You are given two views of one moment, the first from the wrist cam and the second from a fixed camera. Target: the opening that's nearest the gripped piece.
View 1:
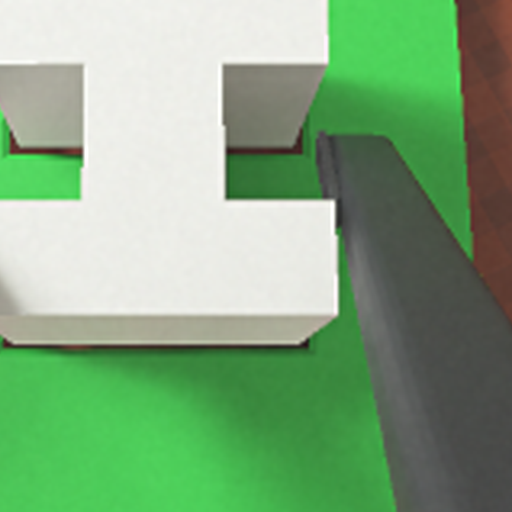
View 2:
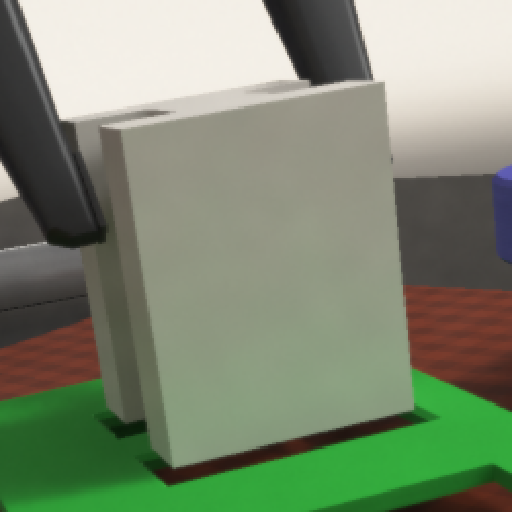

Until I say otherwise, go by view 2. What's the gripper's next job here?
It's lined up and straight, so guide it straight in.

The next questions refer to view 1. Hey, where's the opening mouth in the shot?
(155,194)

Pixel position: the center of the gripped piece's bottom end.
(156,200)

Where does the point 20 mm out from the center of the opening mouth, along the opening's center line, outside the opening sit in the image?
(155,170)

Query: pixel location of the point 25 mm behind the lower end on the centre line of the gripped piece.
(155,171)

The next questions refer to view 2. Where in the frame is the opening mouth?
(254,416)

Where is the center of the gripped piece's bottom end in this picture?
(251,407)

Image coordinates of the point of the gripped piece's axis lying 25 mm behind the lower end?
(232,264)

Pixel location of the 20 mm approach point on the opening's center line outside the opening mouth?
(239,302)

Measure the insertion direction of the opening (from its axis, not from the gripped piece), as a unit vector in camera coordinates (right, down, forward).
[0.15, 0.93, 0.34]

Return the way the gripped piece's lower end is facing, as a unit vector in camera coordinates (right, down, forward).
[0.15, 0.93, 0.34]

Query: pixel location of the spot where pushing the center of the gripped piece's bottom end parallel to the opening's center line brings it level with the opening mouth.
(252,414)

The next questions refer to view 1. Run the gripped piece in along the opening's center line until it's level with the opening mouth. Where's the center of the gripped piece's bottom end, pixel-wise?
(156,201)

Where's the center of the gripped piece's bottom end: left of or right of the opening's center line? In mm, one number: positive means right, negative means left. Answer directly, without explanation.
+0.1
